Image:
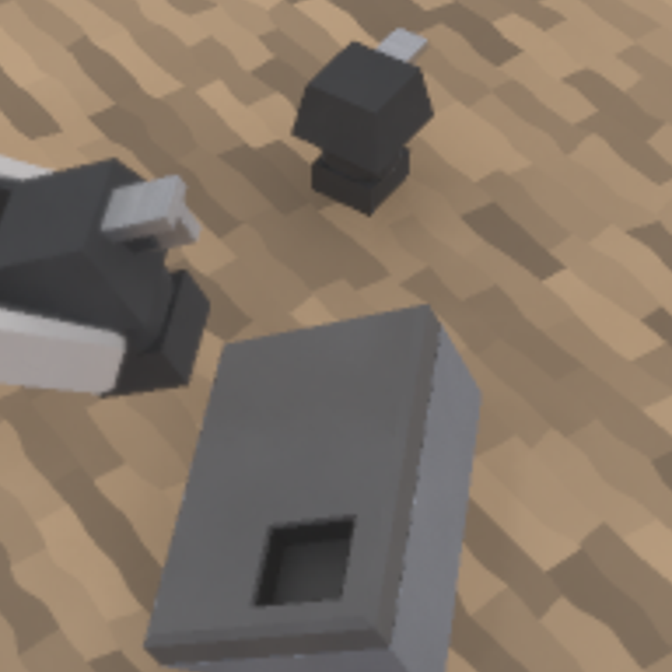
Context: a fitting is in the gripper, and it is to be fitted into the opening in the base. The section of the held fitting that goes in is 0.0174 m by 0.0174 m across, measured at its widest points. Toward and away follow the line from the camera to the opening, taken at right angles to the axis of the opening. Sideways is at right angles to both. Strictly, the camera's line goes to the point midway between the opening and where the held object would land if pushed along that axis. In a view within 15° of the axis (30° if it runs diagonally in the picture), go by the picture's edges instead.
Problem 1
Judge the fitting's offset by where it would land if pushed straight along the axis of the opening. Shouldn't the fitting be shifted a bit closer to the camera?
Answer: Yes
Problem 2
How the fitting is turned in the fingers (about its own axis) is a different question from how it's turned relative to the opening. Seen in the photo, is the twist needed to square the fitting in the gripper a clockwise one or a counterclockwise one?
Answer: It's a counterclockwise twist.
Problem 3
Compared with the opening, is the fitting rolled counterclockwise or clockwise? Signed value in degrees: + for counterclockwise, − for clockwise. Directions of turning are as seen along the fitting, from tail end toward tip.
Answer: -1.6
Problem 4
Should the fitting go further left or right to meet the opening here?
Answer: left
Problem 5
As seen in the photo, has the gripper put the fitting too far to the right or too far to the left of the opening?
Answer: It has put it too far to the right.
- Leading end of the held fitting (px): (157, 353)
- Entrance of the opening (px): (303, 560)
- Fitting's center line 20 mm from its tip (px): (96, 276)
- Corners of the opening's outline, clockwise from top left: (270, 527), (353, 516), (338, 596), (253, 604)
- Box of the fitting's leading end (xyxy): [104, 308, 210, 398]
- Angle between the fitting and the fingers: 48.7 degrees
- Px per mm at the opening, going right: 5.2
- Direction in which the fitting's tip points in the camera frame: [0.48, 0.58, 0.65]
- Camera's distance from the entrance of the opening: 29.3 cm
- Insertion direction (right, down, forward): [0.49, 0.61, 0.63]
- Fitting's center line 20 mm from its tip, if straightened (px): (95, 273)
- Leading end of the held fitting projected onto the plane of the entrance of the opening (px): (307, 547)
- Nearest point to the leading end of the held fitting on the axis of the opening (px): (151, 366)
